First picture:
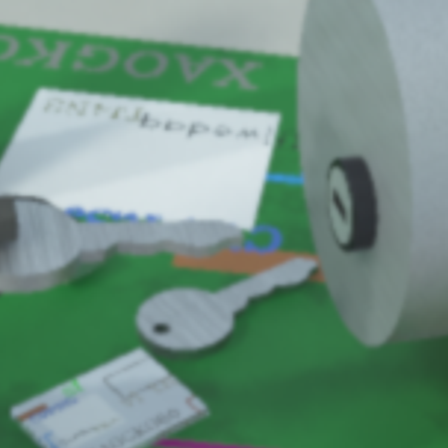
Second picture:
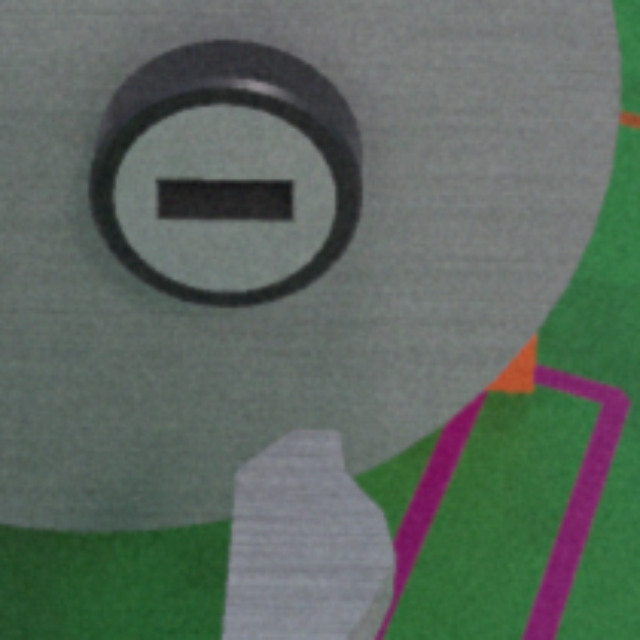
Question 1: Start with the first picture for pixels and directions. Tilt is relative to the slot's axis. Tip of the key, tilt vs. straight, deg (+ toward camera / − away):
-3°
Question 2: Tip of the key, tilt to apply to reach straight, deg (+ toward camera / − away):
3°
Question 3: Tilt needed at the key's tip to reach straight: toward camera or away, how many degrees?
Toward, 3°
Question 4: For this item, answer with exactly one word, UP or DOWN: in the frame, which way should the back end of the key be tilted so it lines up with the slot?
DOWN
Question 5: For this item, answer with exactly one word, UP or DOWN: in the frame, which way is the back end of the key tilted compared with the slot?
UP
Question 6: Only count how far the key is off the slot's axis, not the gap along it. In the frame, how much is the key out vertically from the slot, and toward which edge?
3.6 mm, toward the bottom edge
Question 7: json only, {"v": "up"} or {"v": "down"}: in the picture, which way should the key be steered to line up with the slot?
{"v": "up"}
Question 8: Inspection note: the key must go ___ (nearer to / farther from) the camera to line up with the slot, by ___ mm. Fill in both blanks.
Farther from, 4.8 mm
